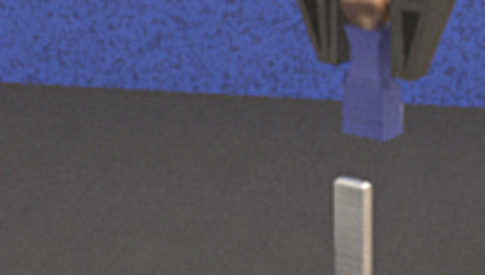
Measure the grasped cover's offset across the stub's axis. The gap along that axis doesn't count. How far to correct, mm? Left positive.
5.0 mm

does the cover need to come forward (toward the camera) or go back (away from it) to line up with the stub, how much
forward, 7.6 mm

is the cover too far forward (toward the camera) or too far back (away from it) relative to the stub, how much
too far back, 7.6 mm
